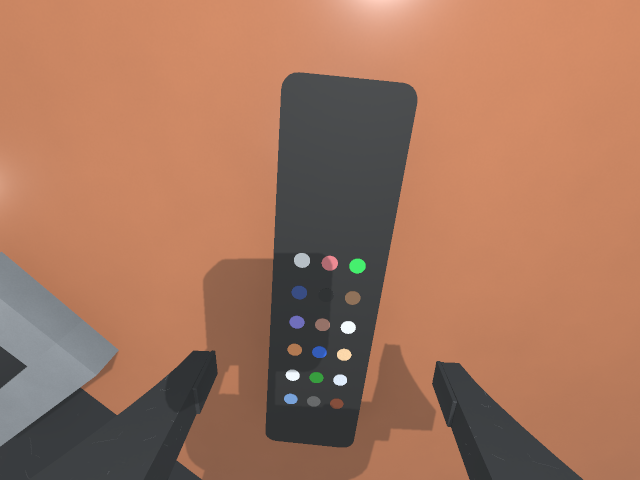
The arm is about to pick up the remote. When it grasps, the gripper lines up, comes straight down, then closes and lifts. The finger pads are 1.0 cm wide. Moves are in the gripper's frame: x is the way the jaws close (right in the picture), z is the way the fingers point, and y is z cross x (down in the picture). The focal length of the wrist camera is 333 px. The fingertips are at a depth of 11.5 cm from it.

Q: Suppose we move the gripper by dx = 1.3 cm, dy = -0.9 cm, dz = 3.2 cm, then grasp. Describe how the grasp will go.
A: The fingers miss it, and close on air.

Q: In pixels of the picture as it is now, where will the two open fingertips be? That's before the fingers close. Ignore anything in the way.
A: (269, 293) and (446, 301)

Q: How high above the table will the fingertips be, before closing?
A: 2.7 cm

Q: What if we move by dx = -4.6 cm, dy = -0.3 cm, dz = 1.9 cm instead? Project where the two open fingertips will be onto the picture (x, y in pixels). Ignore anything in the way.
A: (119, 316) and (304, 324)

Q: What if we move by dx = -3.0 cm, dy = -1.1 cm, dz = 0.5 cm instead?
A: (134, 323) and (348, 332)
